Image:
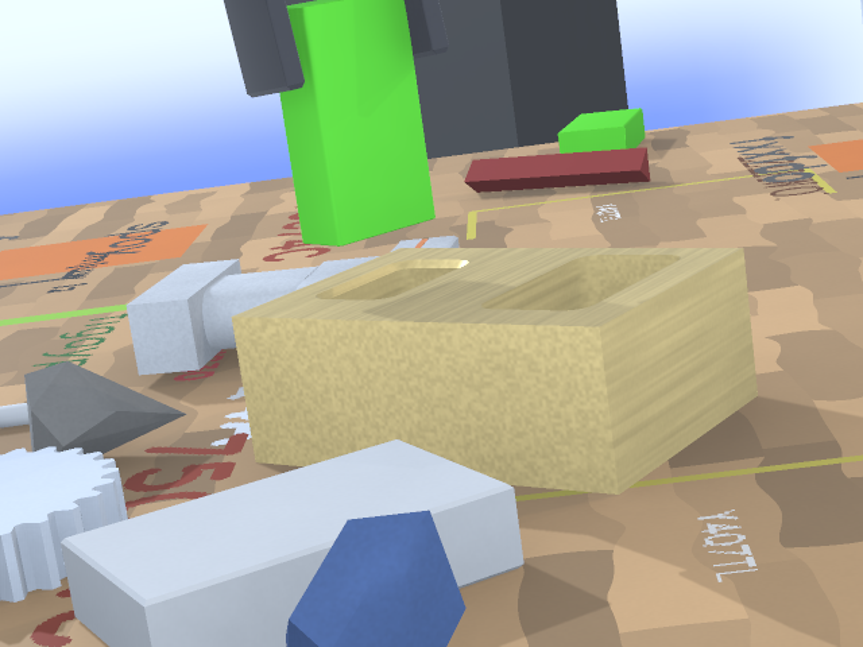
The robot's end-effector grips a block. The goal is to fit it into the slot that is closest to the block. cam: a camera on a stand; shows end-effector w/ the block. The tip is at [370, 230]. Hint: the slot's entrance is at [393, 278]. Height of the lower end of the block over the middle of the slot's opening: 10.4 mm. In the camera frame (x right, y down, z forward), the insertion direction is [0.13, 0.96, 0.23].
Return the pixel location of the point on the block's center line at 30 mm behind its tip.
[345, 62]
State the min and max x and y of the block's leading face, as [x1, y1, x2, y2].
[301, 215, 437, 246]
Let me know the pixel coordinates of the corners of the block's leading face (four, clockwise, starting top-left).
[301, 243], [397, 215], [437, 218], [340, 246]
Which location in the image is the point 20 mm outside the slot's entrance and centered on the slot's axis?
[378, 171]
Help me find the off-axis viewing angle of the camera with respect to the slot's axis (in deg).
78°
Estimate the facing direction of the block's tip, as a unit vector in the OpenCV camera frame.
[0.14, 0.96, 0.23]
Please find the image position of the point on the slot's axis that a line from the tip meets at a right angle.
[385, 222]
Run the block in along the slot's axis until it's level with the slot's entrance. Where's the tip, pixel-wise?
[378, 287]
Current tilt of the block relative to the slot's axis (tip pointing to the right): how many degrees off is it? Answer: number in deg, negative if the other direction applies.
0
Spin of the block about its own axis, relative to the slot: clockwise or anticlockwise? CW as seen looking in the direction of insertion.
Clockwise
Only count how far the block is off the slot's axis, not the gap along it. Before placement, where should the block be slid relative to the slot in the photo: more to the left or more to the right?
It should be slid more to the right.
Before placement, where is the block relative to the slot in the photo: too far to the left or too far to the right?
It's too far to the left.
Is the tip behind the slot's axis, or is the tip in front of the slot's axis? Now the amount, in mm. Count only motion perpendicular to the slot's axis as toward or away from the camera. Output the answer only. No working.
In front, 5.7 mm
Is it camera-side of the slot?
Yes.
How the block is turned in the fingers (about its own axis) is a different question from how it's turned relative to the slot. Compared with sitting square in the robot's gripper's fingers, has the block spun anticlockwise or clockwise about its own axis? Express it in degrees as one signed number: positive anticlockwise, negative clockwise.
+16
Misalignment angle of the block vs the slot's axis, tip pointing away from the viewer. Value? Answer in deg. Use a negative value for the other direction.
0
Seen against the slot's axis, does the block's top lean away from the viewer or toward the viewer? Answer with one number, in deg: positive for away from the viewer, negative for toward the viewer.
0
